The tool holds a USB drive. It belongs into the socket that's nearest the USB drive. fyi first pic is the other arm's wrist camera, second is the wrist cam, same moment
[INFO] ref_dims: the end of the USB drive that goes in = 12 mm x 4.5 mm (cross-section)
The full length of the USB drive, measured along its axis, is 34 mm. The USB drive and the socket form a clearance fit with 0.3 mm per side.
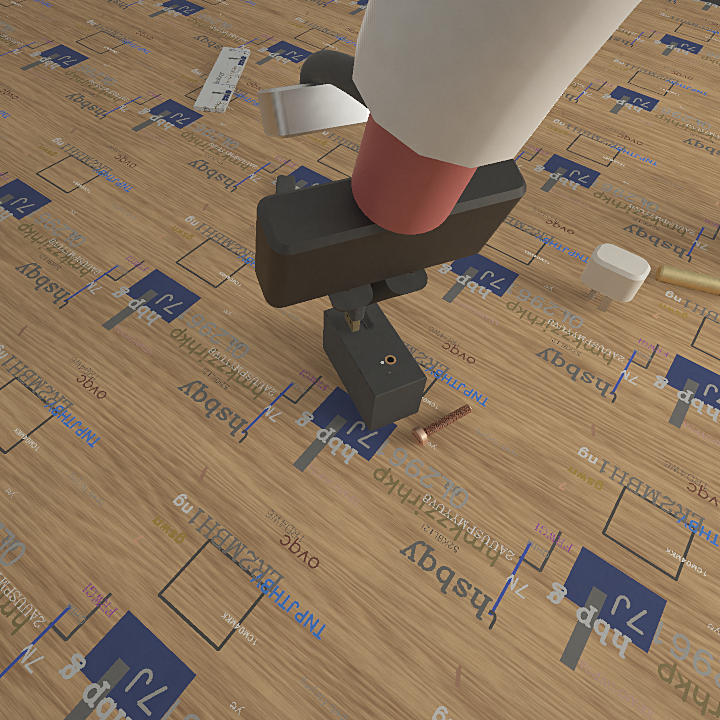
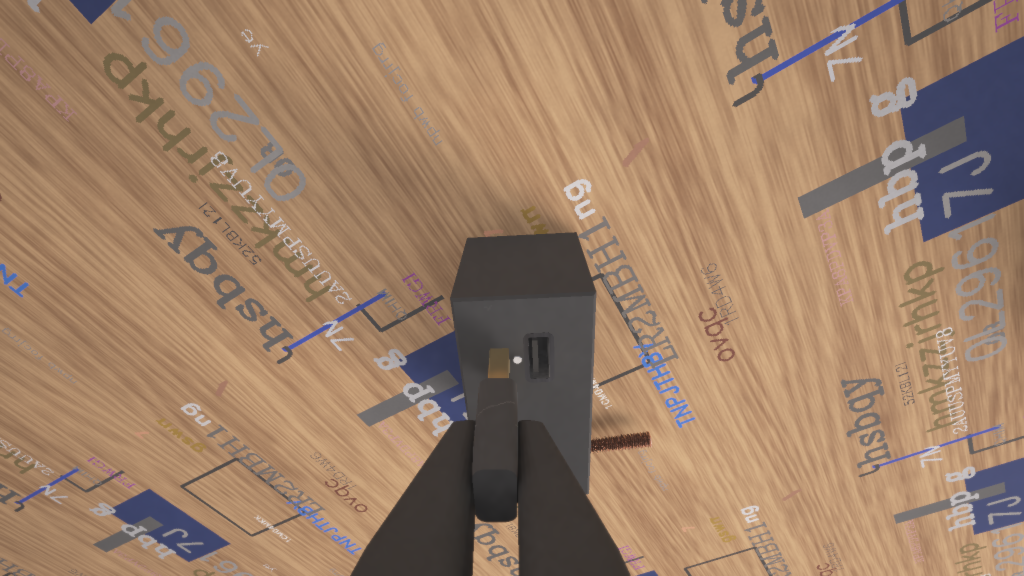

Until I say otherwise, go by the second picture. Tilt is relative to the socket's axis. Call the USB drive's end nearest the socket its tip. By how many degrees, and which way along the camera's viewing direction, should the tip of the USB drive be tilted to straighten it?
2° away from the camera
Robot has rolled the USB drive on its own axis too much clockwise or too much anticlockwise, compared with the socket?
clockwise
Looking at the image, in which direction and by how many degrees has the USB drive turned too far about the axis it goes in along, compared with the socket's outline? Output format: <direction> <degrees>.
clockwise 3
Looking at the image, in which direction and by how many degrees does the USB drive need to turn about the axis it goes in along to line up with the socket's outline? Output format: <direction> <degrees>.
counterclockwise 3
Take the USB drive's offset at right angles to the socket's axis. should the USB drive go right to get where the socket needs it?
yes
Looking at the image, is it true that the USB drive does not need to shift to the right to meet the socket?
No
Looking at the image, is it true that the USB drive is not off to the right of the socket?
Yes
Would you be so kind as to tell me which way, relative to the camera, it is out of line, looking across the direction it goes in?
Away from the camera
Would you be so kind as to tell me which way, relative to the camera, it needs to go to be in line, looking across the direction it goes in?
Toward the camera
